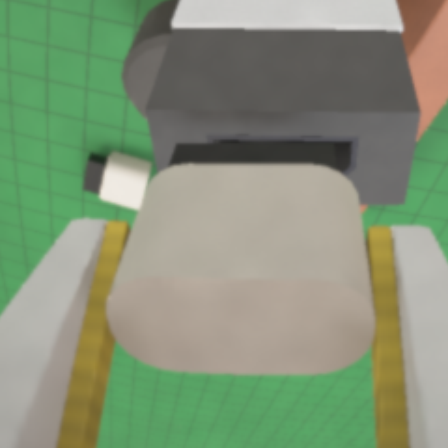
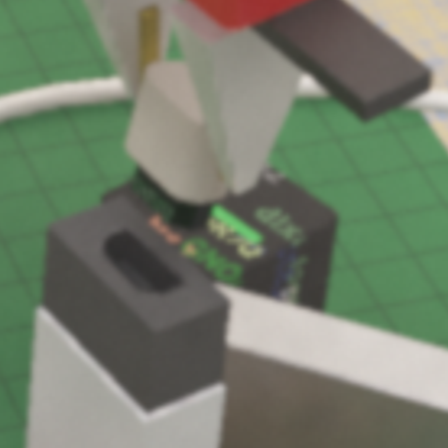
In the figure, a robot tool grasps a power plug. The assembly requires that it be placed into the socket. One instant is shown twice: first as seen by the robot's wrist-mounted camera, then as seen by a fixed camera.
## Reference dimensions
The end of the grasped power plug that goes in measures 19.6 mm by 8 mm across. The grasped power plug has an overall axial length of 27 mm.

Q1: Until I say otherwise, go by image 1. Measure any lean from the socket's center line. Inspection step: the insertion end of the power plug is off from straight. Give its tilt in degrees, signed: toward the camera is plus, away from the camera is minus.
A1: -10°
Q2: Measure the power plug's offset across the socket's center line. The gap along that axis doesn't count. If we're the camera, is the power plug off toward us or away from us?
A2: toward us
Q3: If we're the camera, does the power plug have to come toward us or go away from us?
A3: away from us
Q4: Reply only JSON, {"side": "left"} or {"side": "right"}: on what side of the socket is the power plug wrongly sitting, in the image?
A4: {"side": "left"}
